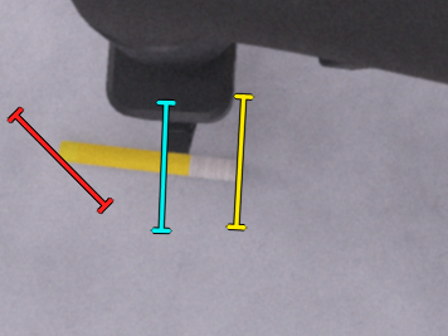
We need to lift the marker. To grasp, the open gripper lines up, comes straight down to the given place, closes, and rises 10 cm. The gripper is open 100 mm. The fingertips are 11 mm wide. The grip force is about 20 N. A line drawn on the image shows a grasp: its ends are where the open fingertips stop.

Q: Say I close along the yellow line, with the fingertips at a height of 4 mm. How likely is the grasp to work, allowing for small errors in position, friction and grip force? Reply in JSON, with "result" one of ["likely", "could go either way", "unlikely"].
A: {"result": "likely"}
